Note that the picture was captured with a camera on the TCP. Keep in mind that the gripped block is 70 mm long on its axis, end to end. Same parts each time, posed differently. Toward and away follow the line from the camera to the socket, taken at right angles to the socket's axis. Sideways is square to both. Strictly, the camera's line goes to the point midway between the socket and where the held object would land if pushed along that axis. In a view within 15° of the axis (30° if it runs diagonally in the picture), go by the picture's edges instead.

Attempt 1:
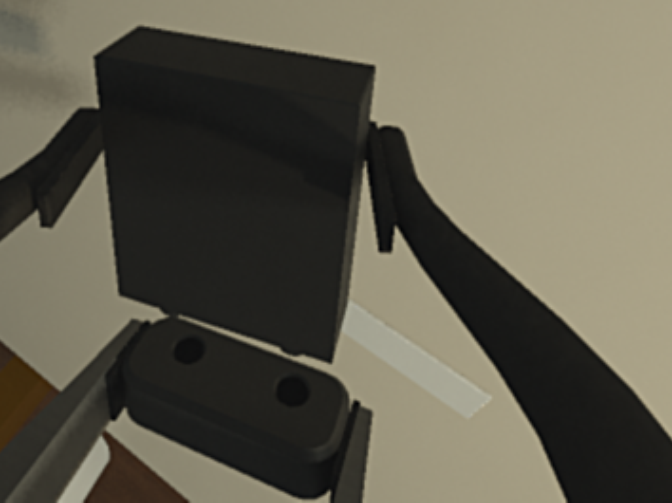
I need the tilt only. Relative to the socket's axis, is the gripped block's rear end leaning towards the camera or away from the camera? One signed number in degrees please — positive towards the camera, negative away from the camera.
2

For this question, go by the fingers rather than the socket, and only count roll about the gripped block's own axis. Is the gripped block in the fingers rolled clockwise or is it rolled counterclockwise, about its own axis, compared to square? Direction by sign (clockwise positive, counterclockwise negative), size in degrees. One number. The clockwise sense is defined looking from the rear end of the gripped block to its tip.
14

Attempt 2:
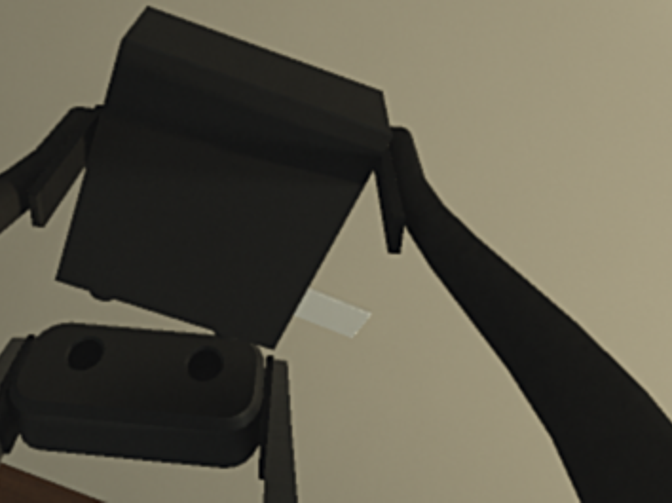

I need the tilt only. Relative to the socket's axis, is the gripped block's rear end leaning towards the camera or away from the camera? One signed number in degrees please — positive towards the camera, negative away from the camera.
6

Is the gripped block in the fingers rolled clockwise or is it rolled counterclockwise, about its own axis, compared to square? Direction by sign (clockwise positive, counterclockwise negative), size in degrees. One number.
0

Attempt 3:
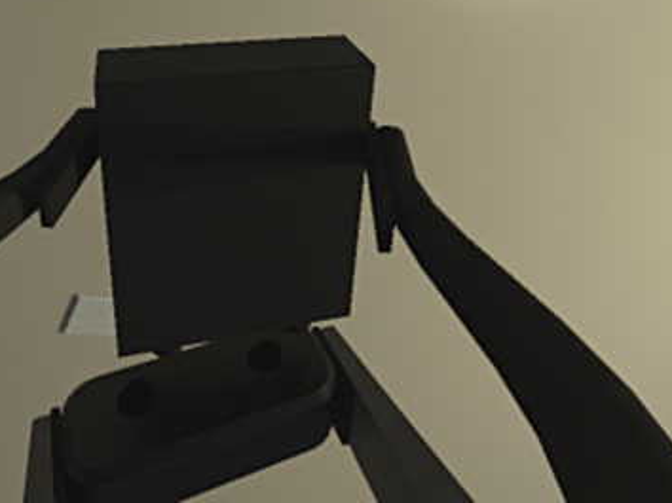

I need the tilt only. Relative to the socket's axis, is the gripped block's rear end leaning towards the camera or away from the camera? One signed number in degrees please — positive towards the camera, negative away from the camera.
0

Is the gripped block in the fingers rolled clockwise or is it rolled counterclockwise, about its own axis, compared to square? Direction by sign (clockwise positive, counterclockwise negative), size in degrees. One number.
-18

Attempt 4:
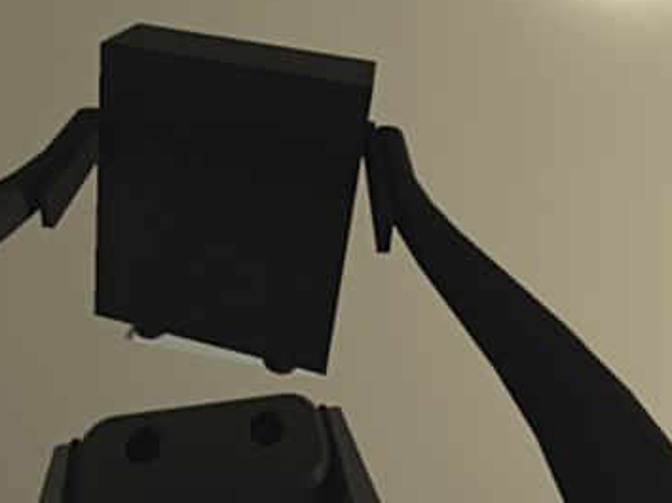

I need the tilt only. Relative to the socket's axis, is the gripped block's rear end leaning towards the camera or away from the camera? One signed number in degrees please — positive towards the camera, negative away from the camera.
-4

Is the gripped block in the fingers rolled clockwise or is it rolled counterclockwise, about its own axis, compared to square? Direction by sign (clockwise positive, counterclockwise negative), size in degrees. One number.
8

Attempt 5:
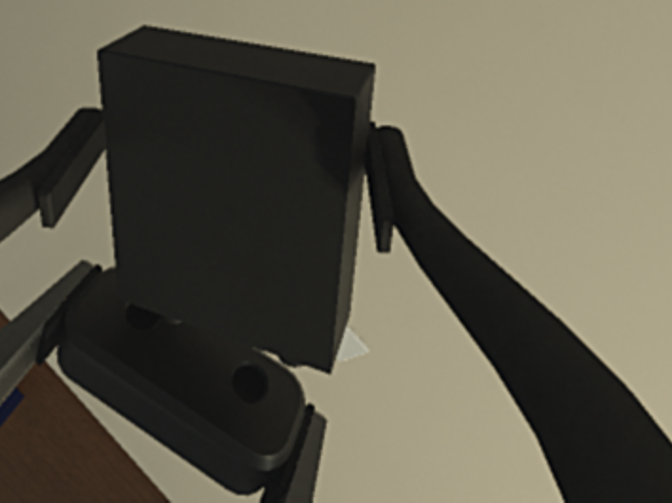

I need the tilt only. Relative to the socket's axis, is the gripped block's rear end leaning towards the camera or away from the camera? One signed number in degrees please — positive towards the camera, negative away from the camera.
-4

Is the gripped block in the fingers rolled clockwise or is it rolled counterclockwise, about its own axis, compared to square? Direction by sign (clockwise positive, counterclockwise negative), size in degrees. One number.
17
